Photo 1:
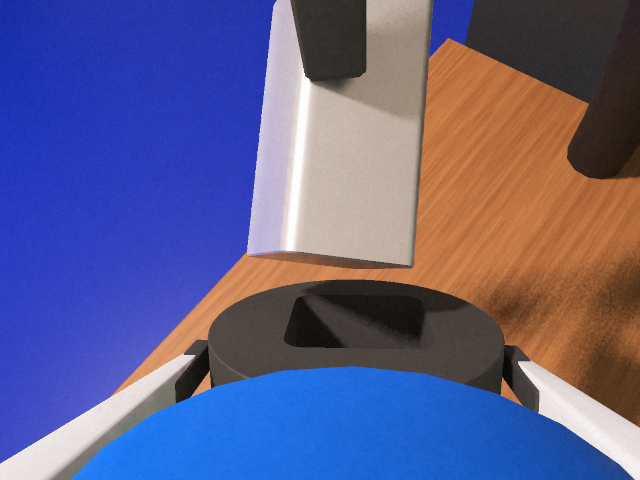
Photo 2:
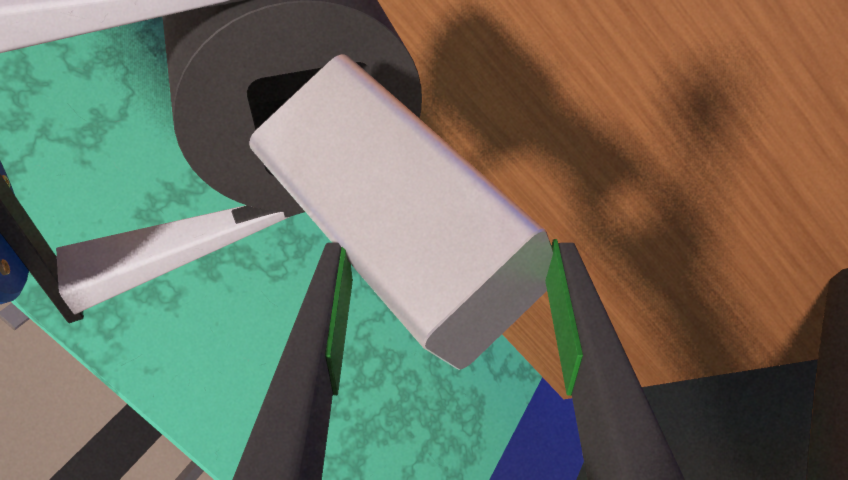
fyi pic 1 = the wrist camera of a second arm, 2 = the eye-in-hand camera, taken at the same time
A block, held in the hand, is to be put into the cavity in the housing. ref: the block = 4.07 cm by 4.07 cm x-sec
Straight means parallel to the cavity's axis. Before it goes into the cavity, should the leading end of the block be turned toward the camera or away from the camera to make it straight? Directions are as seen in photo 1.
away
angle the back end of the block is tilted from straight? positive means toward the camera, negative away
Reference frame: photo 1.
-19.6°
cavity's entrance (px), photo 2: (316, 122)
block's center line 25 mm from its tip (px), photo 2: (368, 174)
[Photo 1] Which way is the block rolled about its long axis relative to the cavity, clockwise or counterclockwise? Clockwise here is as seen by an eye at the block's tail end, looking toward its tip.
counterclockwise
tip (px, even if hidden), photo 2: (324, 129)
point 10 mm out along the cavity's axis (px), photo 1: (358, 287)
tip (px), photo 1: (325, 261)
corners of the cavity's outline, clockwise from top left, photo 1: (297, 294), (419, 295), (439, 349), (280, 346)
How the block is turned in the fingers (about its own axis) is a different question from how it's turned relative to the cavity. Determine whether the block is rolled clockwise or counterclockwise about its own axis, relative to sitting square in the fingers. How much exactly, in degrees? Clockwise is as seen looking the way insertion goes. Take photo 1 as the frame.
22.3° counterclockwise
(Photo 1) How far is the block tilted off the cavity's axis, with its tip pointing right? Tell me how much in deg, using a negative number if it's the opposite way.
-5.0
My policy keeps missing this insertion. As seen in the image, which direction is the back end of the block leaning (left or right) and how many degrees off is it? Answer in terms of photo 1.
Right, 5.0 degrees
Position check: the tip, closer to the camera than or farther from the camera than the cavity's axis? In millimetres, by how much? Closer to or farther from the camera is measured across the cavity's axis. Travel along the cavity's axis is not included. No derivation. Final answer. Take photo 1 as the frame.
0.0 mm
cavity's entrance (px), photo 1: (358, 318)
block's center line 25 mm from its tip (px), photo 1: (333, 181)
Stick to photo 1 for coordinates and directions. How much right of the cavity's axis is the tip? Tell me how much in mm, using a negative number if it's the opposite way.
-10.0
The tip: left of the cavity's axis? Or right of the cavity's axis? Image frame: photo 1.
left
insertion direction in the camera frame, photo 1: [0.01, 0.97, 0.23]
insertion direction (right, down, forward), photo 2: [-0.33, -0.70, 0.63]
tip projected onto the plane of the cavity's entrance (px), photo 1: (326, 318)
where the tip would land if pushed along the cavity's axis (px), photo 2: (312, 98)
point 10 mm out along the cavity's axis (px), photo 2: (322, 139)
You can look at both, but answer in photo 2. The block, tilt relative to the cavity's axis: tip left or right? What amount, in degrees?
18.6° left
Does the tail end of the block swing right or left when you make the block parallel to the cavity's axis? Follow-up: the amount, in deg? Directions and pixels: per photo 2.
18.6° left
